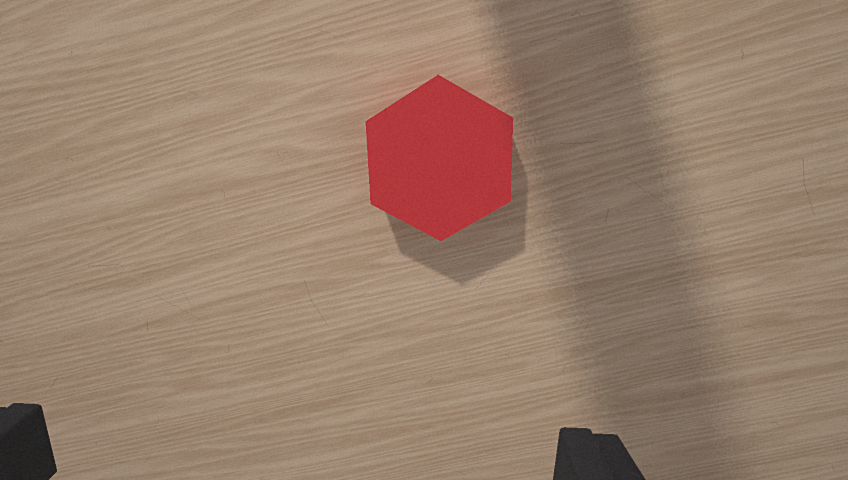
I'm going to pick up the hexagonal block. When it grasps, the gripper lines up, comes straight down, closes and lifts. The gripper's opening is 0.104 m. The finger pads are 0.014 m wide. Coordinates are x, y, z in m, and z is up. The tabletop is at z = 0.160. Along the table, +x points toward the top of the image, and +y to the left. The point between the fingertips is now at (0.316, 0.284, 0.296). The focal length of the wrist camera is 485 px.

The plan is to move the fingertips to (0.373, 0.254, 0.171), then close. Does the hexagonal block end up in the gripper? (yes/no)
yes
